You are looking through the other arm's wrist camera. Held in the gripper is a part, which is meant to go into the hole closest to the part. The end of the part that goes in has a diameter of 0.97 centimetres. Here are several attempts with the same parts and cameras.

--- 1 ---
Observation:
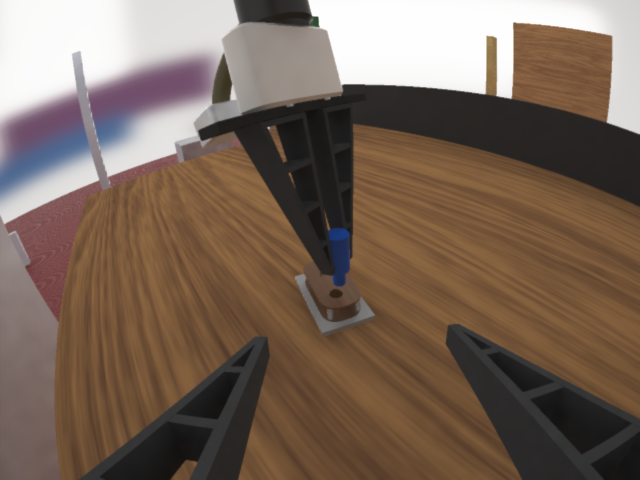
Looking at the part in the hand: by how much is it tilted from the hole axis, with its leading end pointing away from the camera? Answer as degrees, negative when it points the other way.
0.0
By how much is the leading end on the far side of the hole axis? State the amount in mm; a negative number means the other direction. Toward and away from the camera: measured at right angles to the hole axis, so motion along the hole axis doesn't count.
1.0
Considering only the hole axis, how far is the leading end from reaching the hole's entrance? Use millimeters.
9.5 mm

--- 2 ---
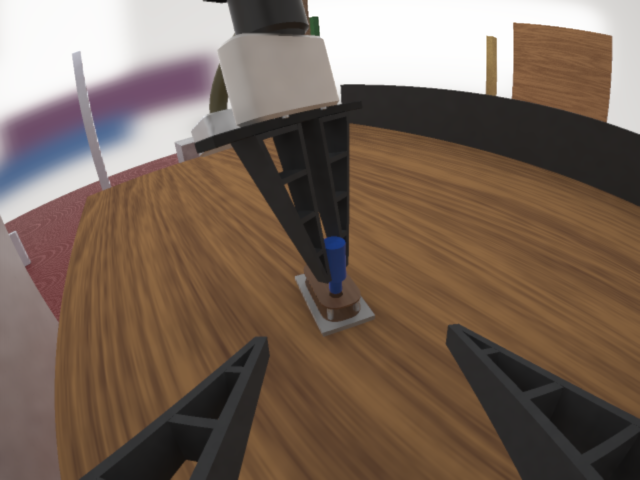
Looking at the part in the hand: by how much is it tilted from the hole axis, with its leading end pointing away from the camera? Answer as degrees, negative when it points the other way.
0.0
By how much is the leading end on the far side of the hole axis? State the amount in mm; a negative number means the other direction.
0.0
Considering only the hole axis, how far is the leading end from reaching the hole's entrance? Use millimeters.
3.6 mm
